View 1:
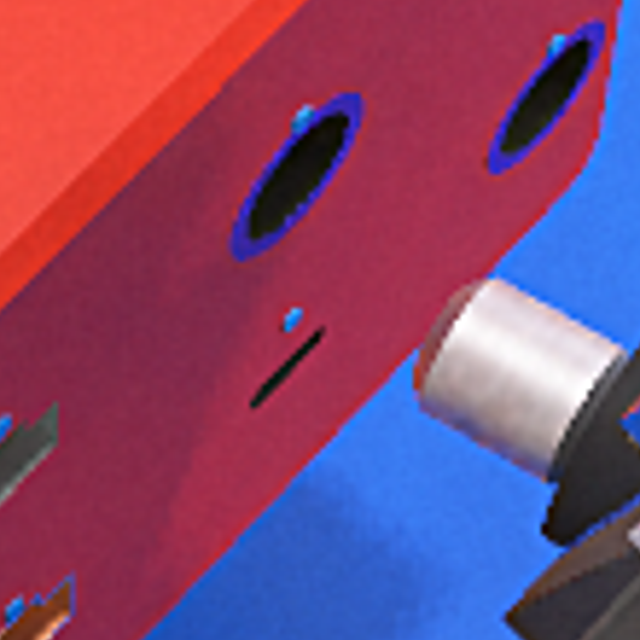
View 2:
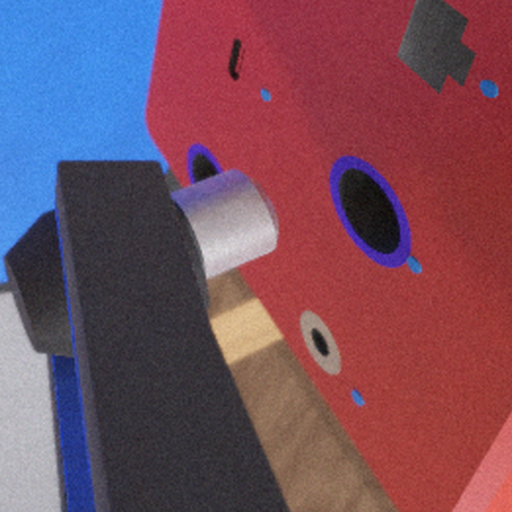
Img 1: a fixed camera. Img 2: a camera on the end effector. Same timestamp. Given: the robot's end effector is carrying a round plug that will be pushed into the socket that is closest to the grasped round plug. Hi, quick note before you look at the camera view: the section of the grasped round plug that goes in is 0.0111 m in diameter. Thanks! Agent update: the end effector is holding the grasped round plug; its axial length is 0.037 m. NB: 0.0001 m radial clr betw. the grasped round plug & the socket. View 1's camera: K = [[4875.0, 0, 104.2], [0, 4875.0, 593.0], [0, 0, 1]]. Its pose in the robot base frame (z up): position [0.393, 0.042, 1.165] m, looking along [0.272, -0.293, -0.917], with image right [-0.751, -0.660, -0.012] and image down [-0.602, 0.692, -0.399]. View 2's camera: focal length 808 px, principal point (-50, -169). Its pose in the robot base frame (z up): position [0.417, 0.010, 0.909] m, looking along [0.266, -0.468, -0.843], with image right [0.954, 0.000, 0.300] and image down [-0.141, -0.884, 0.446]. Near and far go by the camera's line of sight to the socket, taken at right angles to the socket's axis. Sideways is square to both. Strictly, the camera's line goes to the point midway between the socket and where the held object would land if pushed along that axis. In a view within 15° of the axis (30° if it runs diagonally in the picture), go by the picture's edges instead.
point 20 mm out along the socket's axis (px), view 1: (511, 339)
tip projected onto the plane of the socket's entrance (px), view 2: (346, 178)
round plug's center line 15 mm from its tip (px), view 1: (619, 435)
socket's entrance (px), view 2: (368, 210)
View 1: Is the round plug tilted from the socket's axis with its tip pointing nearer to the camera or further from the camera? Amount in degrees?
nearer, 3 degrees
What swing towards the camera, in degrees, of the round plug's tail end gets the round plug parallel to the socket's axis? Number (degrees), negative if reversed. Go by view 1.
3
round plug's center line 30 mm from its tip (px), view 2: (65, 284)
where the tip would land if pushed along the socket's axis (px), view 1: (286, 216)
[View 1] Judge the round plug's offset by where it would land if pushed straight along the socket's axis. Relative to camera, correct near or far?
Near
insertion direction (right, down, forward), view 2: [0.95, -0.14, 0.27]
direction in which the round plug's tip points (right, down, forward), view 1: [-0.84, -0.50, 0.22]
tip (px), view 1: (439, 333)
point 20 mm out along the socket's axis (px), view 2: (246, 249)
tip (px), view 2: (261, 205)
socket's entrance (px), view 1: (296, 176)
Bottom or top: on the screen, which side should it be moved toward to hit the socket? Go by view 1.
top
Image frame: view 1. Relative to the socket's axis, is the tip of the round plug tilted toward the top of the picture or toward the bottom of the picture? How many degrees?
down, 8 degrees
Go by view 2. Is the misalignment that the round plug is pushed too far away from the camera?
Yes
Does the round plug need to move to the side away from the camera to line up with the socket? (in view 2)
No
